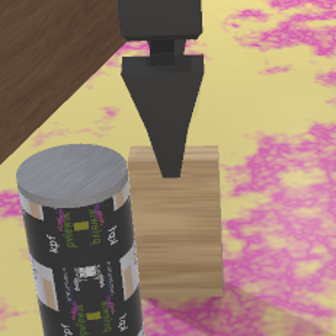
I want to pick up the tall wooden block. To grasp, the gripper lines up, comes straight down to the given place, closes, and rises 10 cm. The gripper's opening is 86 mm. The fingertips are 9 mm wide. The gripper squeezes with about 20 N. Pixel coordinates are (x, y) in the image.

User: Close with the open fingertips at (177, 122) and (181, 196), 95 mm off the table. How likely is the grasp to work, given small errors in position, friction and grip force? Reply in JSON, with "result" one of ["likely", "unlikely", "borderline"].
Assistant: {"result": "borderline"}
